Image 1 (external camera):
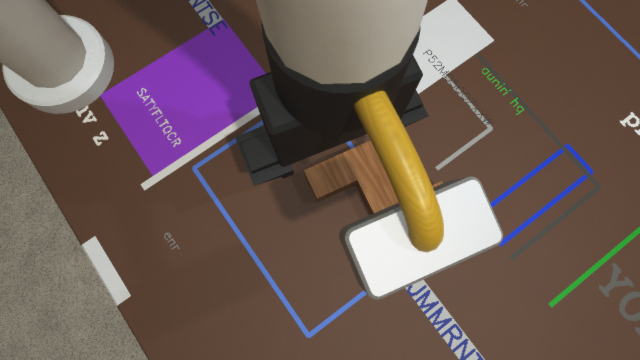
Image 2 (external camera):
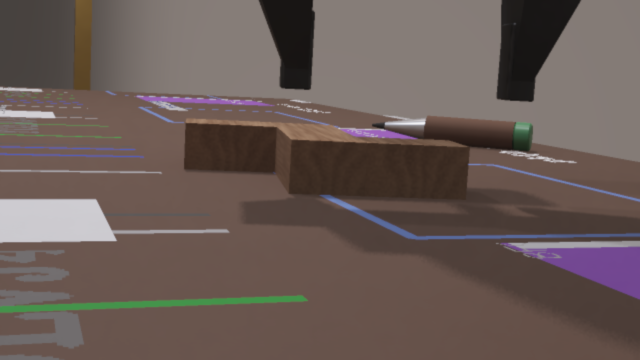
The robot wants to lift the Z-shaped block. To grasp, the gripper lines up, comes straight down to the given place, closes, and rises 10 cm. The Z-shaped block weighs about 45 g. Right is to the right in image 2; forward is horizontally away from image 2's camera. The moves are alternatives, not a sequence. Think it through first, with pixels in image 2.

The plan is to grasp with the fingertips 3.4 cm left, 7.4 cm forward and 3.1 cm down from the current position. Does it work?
Open fingertips: (228, 153) and (381, 160)
Their height above the table: 0.5 cm
Way in: a finger hits the Z-shaped block at (207, 119).
Answer: No.

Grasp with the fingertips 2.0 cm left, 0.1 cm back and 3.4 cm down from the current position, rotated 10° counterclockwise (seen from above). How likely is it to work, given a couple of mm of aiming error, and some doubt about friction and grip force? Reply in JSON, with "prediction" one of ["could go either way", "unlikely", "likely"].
Open fingertips: (246, 188) and (430, 191)
Their height above the table: 0.2 cm
Way in: a finger hits the Z-shaped block at (464, 147).
Answer: {"prediction": "unlikely"}

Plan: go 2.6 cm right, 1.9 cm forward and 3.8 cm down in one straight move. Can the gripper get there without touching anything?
Path of the gripper's tip: (406, 94) to (464, 200)
Height above the table: 3.6 cm to -0.3 cm
After 2.4 cm, a finger hits the Z-shaped block at (314, 138).
Answer: No
